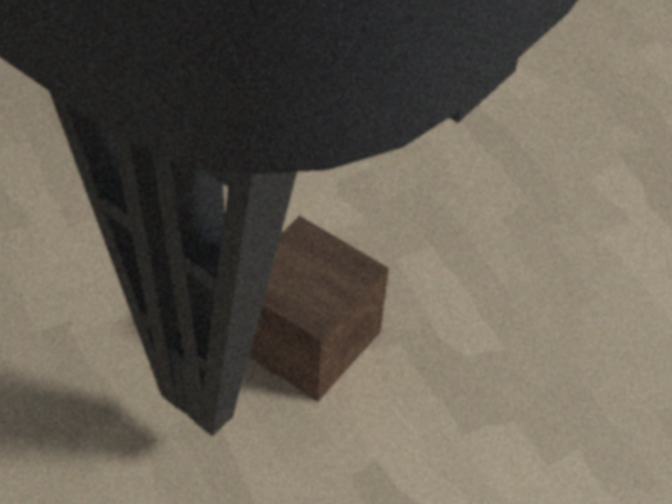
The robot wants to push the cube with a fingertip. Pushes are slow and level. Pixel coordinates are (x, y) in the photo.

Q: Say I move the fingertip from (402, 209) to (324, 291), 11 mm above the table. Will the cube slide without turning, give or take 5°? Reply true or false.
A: true
